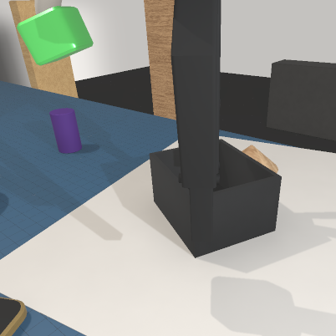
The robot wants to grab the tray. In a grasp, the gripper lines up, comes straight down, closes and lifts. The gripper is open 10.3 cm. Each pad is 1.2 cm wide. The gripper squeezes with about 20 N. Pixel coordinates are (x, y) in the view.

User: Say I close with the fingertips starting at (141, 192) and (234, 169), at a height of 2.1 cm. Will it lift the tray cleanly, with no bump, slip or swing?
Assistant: Yes.
